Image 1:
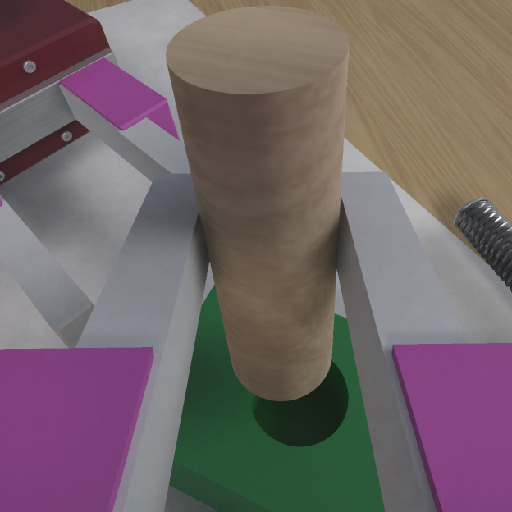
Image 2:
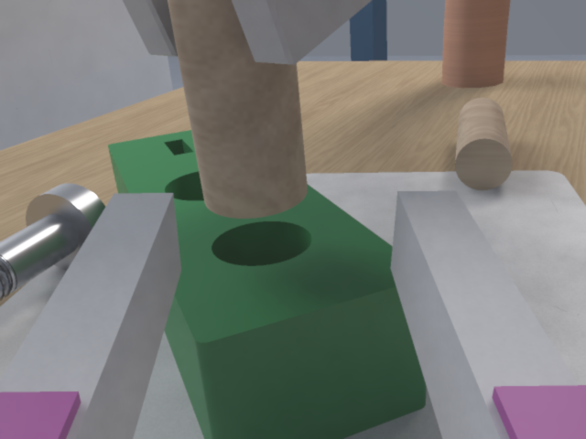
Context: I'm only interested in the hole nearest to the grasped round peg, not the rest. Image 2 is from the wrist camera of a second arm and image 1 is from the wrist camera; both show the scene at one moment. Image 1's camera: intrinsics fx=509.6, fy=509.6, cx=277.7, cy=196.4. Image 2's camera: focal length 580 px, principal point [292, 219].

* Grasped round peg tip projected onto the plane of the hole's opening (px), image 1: [281, 378]
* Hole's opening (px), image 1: [298, 393]
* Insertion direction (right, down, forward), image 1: [0.00, 0.67, 0.74]
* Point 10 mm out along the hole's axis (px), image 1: [299, 380]

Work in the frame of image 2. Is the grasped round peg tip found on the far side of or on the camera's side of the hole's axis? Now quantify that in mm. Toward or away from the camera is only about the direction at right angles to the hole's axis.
Camera's side, 7.3 mm

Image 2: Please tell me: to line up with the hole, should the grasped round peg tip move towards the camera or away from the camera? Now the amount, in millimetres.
Away, 7.3 mm
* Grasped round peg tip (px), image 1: [281, 351]
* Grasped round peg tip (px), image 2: [256, 193]
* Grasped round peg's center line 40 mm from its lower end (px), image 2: [236, 49]
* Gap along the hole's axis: 18.7 mm
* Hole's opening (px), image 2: [261, 241]

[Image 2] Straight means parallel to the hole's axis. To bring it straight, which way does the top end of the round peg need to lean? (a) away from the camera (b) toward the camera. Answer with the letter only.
a

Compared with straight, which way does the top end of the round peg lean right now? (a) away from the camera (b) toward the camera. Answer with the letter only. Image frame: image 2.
b
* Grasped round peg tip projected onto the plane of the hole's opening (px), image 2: [262, 252]
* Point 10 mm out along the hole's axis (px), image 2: [258, 211]
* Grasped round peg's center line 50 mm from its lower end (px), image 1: [272, 236]

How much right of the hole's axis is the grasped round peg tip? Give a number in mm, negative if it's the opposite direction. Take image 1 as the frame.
-5.8

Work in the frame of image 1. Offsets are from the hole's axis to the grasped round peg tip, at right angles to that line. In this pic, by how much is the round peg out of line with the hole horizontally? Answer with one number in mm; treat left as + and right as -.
+5.8 mm

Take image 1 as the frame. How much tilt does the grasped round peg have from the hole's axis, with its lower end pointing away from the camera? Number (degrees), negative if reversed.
-4

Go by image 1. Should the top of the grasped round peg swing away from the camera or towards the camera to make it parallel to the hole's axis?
Towards
